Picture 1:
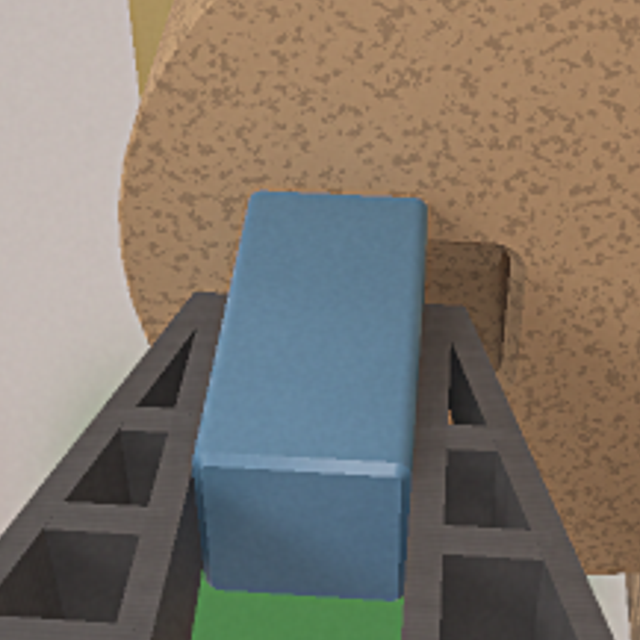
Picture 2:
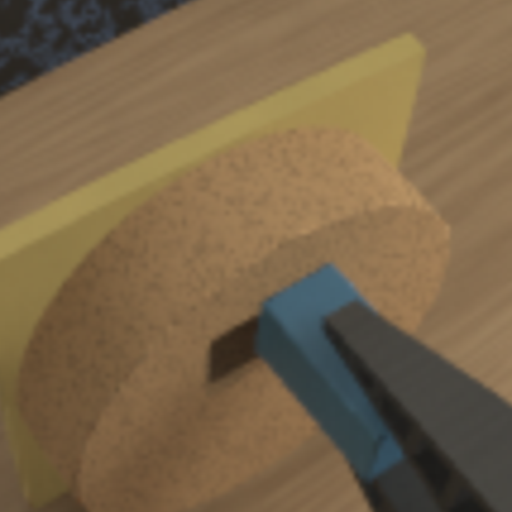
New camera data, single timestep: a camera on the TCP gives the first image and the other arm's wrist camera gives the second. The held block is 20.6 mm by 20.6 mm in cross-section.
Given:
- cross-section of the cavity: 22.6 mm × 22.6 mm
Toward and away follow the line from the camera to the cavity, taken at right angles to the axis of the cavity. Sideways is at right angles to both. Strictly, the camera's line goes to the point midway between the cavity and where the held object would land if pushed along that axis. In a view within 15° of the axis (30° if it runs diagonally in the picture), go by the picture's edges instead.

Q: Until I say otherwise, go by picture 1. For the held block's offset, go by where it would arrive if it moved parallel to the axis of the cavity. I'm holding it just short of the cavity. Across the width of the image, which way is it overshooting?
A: To the left.

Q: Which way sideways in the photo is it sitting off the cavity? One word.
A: left

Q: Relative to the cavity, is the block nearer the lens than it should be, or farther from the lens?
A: Nearer
